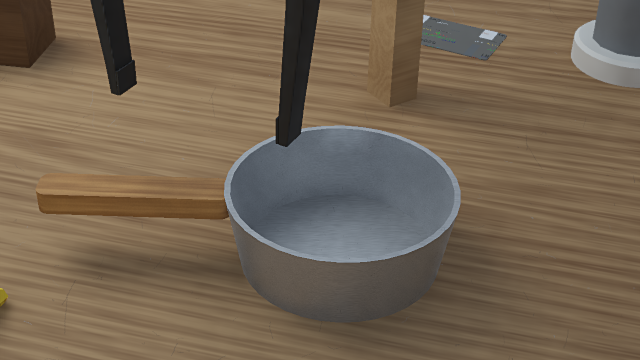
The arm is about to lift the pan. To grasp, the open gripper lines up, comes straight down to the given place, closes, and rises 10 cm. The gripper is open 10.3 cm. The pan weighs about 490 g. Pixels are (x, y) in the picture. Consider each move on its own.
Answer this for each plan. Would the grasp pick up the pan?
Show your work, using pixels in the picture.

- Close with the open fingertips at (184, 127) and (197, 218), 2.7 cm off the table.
Way in: a finger hits the pan at (182, 195).
Answer: No.

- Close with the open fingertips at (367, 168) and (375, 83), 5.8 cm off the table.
Way in: clear.
Between the pads: nothing. They close 0.8 cm short of it.
Answer: No.
